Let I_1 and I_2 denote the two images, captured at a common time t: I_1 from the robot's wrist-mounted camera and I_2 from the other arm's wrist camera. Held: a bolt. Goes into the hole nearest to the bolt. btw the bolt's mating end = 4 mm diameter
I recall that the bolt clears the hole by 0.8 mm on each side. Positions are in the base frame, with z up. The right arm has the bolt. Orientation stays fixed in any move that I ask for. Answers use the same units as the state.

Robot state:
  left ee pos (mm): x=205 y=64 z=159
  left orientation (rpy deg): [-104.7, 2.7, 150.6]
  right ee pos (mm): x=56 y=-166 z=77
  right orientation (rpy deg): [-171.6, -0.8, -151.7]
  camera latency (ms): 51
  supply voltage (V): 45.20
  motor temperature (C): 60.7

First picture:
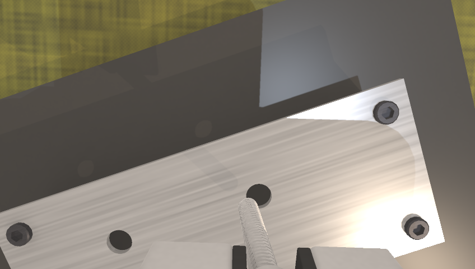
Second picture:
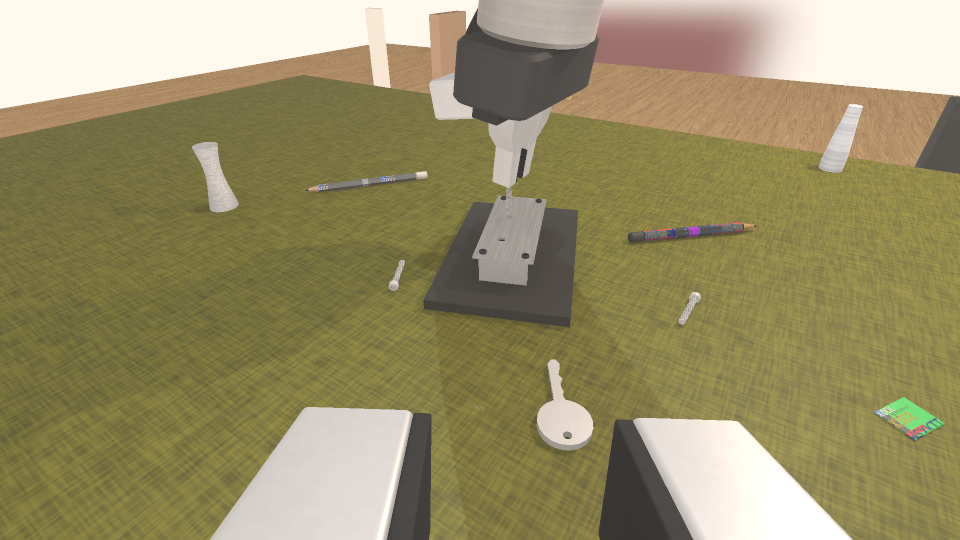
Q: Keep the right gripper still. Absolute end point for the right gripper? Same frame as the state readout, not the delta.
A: x=56 y=-166 z=77
